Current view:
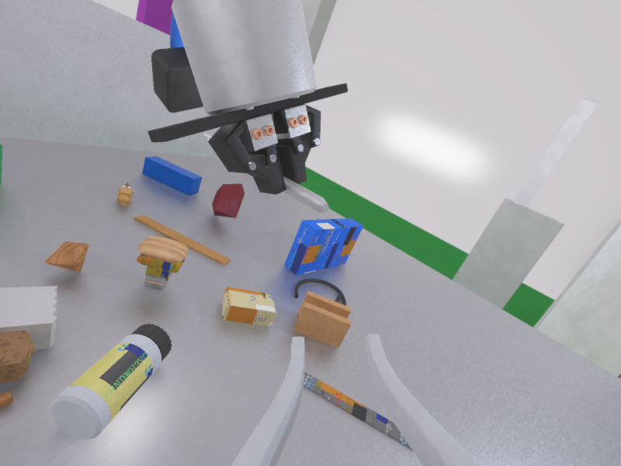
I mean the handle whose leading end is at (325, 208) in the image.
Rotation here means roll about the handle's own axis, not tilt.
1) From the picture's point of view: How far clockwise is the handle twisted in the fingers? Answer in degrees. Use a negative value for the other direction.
-26.9
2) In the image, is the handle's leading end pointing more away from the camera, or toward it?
toward
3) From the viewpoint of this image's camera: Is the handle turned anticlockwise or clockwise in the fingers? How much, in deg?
26.9 degrees anticlockwise
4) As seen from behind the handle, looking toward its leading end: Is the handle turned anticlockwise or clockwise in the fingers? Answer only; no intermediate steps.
clockwise
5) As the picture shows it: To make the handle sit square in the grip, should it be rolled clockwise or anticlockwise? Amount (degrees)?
26.9 degrees clockwise
